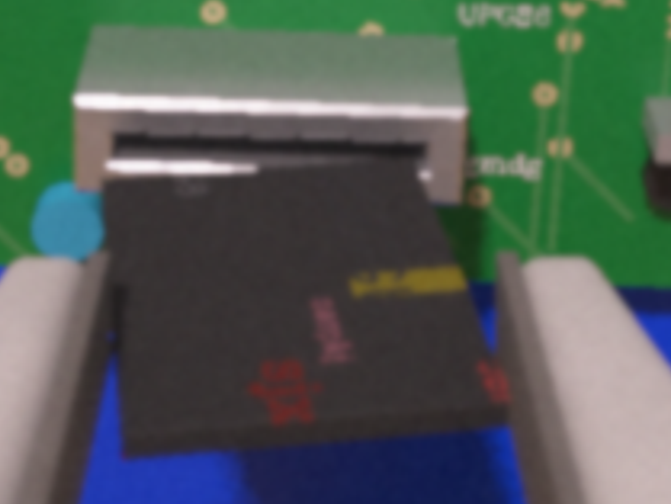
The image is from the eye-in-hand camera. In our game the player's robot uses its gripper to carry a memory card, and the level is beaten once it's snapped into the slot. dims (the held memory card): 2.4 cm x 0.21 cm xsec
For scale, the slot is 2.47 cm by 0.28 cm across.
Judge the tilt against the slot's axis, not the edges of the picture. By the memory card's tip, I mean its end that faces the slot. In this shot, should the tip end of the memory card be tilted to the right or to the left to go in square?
It should be tilted to the right.
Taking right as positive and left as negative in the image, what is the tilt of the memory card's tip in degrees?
-8°
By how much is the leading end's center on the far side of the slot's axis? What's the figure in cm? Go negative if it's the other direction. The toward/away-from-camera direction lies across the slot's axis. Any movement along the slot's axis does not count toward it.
0.12
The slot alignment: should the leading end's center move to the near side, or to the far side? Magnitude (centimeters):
near side, 0.12 cm
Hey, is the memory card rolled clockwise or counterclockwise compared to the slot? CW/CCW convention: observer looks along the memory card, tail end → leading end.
counterclockwise
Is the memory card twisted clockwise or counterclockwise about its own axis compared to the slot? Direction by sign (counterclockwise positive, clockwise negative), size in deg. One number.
2
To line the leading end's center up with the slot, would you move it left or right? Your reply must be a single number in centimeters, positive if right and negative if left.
0.08
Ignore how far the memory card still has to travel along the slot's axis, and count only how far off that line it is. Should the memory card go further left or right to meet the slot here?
right
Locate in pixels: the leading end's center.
(258, 178)
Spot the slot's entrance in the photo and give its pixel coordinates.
(269, 153)
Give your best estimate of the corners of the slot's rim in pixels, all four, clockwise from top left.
(109, 132), (429, 142), (427, 174), (109, 164)
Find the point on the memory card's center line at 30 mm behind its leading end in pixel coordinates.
(314, 411)
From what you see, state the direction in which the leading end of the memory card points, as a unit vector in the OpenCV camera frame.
[-0.14, -0.32, 0.94]
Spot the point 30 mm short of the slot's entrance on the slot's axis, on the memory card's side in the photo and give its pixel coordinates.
(258, 383)
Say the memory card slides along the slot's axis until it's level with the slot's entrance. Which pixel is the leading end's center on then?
(258, 166)
